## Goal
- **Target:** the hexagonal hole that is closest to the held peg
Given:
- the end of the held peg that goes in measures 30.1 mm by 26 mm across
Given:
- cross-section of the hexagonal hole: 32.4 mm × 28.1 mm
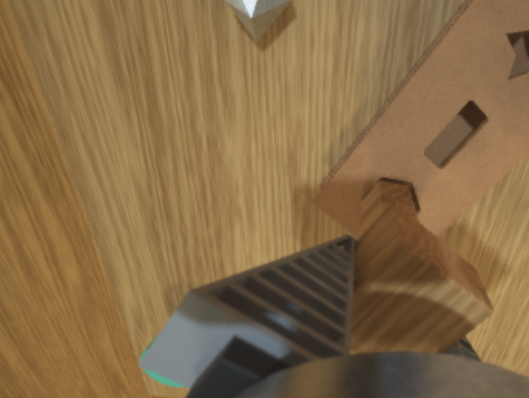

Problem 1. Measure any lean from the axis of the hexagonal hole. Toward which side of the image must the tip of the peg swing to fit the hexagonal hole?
Right
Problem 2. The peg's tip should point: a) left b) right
b
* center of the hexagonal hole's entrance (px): (391, 204)
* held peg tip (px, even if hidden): (389, 206)
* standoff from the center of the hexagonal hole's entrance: 2.1 mm
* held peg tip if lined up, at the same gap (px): (391, 206)
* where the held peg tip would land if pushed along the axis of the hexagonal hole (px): (389, 204)
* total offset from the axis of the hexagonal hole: 1.5 mm
